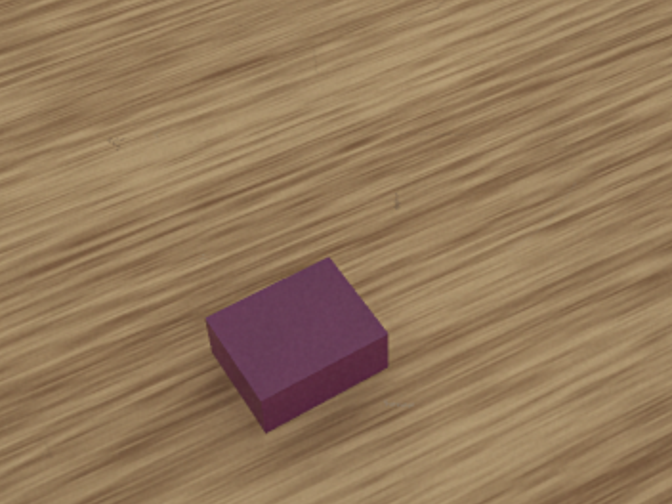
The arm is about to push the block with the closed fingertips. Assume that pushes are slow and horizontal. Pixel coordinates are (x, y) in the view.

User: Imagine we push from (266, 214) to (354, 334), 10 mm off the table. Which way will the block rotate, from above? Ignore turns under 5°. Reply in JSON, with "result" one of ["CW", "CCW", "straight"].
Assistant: {"result": "CW"}
